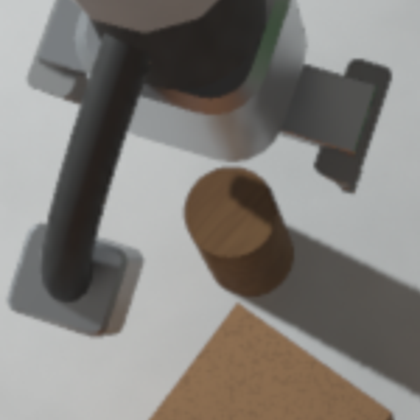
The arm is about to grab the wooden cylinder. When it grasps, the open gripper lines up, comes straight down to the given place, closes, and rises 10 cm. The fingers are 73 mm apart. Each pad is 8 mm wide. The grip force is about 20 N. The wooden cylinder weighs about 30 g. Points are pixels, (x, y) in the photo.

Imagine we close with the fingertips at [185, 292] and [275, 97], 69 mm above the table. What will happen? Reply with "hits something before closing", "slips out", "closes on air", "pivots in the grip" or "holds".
closes on air
